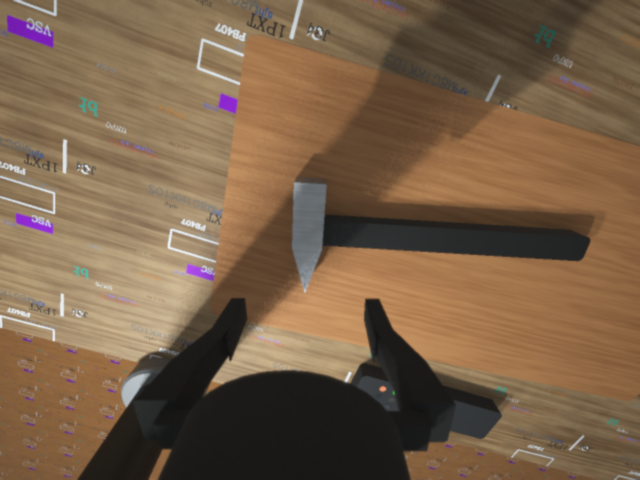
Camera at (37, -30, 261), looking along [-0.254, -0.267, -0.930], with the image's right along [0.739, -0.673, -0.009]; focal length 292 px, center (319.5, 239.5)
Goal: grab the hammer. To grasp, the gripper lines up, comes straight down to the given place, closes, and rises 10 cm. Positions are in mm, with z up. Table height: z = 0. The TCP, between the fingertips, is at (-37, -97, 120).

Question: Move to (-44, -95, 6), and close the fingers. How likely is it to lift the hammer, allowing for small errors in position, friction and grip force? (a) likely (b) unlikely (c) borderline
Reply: b

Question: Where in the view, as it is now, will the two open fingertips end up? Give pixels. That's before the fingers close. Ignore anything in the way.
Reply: (269, 241) and (341, 241)
